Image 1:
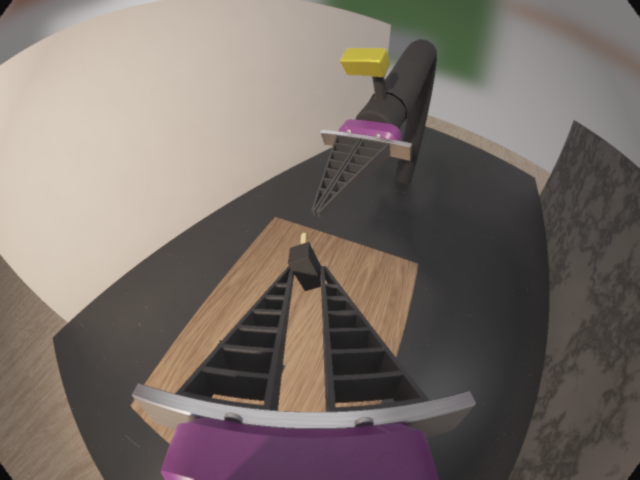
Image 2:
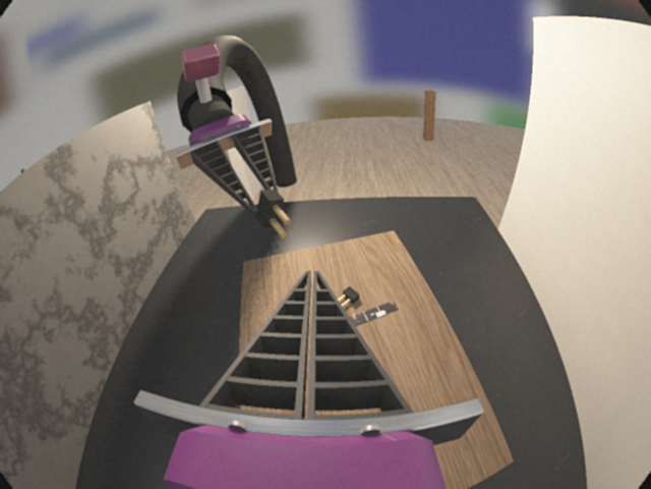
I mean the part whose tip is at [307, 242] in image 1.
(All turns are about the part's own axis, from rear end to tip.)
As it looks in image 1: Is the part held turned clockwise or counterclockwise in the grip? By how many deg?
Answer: counterclockwise, 23 degrees

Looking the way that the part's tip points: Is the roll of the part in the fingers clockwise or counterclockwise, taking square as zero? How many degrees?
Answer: counterclockwise, 23 degrees
